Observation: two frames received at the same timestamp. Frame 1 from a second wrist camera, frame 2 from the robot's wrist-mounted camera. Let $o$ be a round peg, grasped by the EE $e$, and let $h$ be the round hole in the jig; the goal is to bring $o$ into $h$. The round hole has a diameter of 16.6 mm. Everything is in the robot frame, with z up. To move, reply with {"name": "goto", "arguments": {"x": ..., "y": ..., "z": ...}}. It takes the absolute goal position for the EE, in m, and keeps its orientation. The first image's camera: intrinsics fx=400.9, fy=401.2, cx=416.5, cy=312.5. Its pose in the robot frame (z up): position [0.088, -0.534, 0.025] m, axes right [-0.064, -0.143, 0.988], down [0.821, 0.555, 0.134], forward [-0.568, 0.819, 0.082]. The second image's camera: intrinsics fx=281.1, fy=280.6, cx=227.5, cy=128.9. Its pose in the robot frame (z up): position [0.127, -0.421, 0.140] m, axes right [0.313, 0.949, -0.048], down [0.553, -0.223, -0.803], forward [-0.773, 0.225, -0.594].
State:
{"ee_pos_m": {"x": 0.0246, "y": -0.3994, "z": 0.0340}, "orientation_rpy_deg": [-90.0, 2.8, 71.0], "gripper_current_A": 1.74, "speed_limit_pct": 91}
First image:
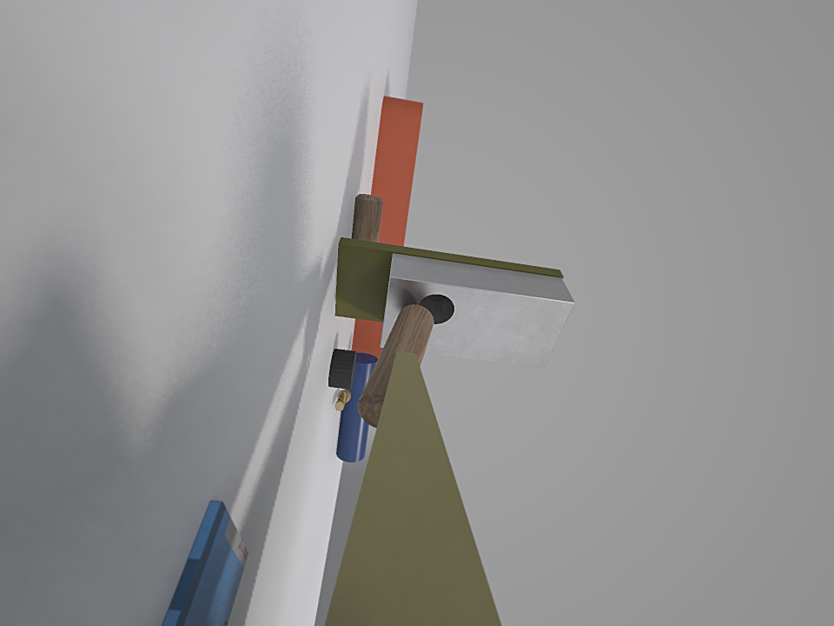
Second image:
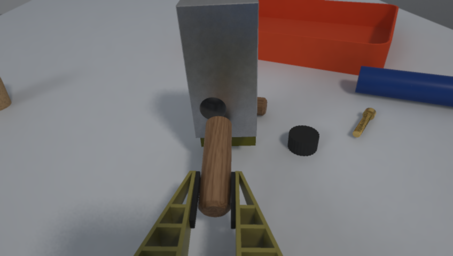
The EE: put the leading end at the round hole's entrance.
{"name": "goto", "arguments": {"x": 0.0203, "y": -0.4013, "z": 0.0421}}
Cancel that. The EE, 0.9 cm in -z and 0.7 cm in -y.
{"name": "goto", "arguments": {"x": 0.0246, "y": -0.4064, "z": 0.0250}}
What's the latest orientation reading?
[-90.0, 2.8, 71.0]
